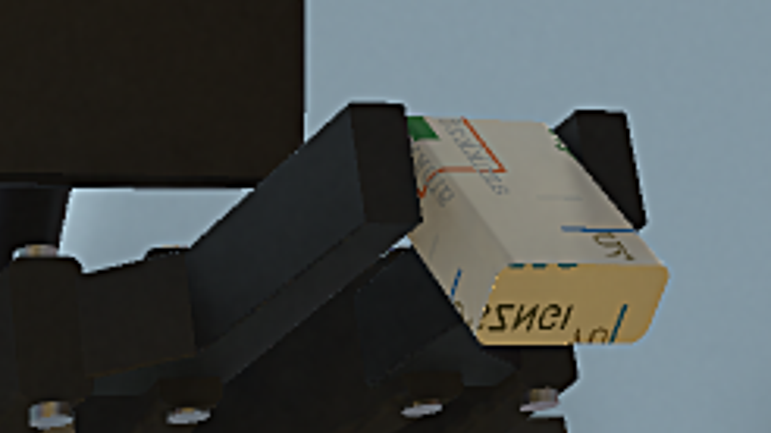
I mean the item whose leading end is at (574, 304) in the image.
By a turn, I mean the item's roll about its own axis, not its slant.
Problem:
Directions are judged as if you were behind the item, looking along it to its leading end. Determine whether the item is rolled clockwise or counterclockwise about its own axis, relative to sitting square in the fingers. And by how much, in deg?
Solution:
Counterclockwise, 2°
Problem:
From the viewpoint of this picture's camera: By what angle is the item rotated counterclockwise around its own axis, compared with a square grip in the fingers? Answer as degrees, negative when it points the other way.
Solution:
-2
